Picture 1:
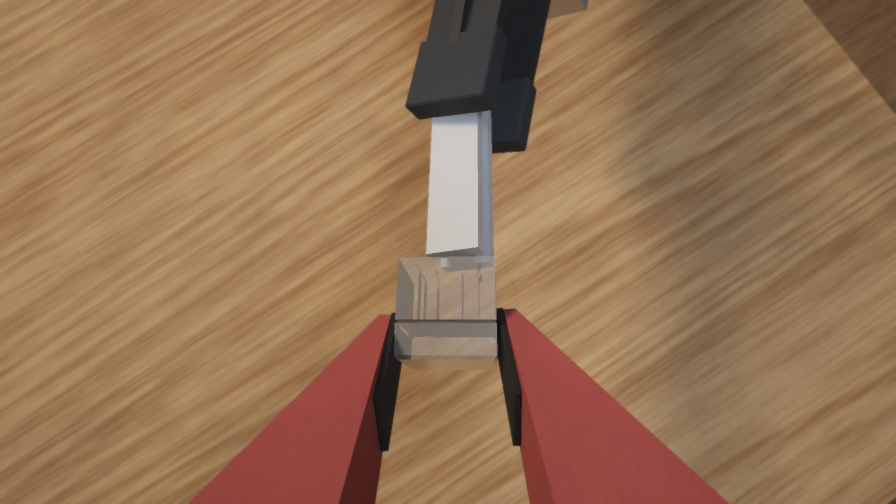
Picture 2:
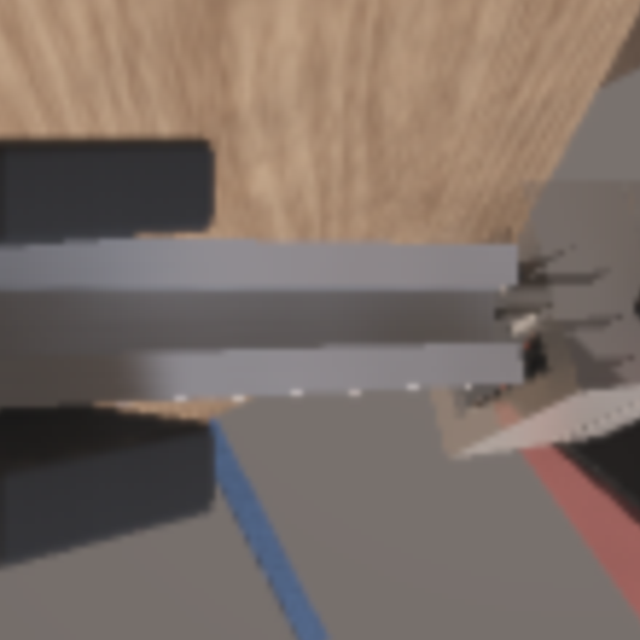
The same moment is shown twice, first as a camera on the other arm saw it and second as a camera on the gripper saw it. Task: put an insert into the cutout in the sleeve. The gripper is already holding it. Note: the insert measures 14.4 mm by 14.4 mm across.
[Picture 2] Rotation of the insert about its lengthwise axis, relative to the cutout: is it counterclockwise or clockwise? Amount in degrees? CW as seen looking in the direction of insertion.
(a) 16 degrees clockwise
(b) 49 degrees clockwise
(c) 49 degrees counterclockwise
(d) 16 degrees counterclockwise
a
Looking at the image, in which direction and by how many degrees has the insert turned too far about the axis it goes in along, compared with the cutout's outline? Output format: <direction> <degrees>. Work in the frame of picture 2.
clockwise 16
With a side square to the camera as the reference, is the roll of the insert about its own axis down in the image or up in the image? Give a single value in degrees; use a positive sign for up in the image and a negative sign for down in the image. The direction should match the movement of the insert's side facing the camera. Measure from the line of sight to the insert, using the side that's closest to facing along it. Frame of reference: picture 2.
3
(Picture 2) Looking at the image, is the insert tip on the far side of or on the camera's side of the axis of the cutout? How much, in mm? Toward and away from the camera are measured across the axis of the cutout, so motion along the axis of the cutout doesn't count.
camera's side, 2.7 mm
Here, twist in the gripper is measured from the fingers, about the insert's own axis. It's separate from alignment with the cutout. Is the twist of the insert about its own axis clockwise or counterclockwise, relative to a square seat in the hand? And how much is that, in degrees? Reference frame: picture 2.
counterclockwise, 9 degrees
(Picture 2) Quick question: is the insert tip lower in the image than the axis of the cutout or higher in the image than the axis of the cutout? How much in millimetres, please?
higher, 0.6 mm
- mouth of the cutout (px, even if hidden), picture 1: (450, 271)
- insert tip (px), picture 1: (461, 260)
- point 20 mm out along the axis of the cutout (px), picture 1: (451, 205)
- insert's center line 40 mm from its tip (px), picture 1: (462, 140)
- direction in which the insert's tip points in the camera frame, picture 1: [-0.02, 0.92, -0.40]
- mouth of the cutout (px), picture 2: (483, 322)
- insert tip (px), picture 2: (476, 317)
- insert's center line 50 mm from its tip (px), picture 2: (41, 325)
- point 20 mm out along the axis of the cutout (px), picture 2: (335, 334)
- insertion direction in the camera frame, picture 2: [0.72, 0.02, 0.69]
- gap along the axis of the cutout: 3.1 mm
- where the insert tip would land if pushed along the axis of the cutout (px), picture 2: (498, 316)
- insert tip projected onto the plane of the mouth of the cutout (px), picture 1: (461, 271)
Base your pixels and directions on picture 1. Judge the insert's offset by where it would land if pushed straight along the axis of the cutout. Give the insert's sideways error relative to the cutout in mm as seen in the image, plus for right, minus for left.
+2.7 mm
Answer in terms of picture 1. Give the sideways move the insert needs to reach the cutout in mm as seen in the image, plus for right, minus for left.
-2.7 mm
